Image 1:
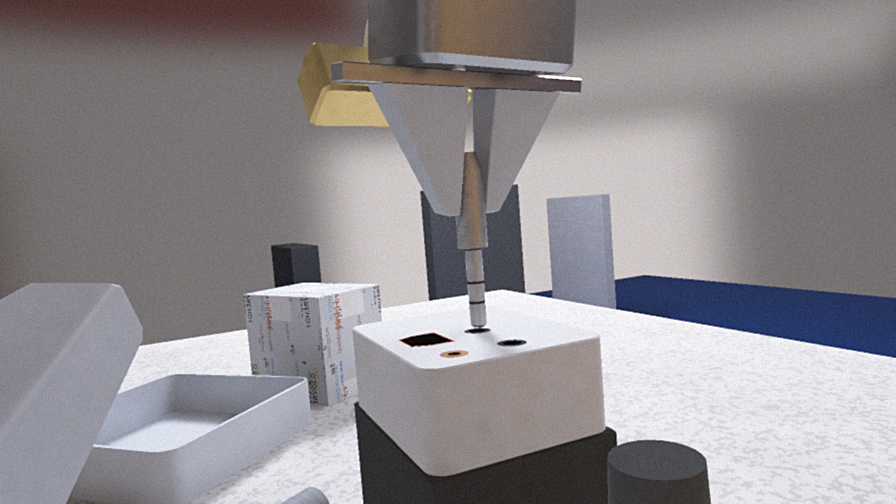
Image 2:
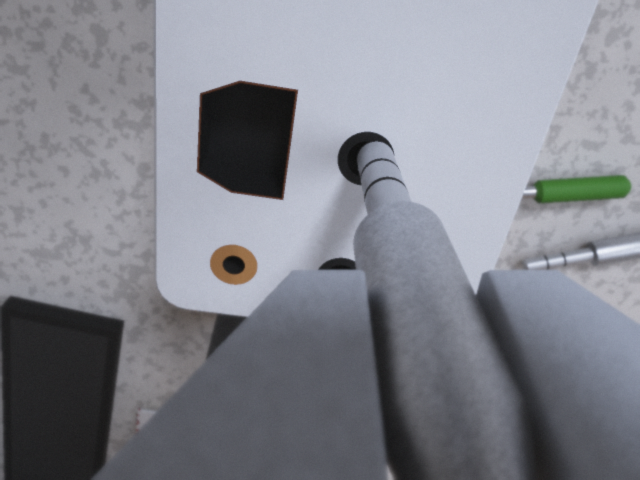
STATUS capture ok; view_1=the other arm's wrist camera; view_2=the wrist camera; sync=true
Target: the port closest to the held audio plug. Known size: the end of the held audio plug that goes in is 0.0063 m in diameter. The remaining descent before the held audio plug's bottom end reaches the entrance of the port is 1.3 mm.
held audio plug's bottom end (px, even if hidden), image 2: (374, 157)
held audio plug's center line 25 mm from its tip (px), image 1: (473, 260)
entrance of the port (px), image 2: (365, 159)
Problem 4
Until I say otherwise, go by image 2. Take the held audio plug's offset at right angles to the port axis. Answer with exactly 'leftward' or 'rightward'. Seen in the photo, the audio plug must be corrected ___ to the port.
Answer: leftward
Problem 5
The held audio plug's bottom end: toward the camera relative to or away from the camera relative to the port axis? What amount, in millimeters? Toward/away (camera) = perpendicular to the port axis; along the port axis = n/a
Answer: 0.4 mm toward
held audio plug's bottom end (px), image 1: (478, 326)
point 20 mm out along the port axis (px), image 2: (377, 209)
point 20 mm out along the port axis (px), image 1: (473, 278)
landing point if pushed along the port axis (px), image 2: (374, 154)
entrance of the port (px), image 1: (477, 330)
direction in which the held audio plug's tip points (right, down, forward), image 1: [0.08, 0.99, 0.06]
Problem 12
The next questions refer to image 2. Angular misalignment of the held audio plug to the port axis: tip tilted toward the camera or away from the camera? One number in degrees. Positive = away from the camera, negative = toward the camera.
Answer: +0.2
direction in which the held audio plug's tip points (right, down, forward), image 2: [-0.01, -0.49, 0.87]
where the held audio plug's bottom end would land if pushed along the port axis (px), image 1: (479, 329)
